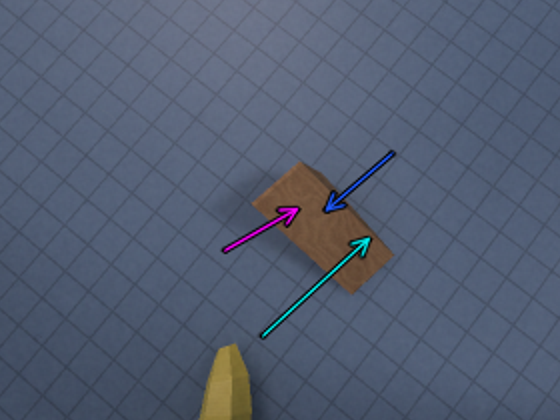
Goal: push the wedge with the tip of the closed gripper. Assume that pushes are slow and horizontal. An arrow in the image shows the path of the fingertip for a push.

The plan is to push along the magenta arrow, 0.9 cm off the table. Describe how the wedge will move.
It slides, and turns clockwise by about 45° (seen from above).
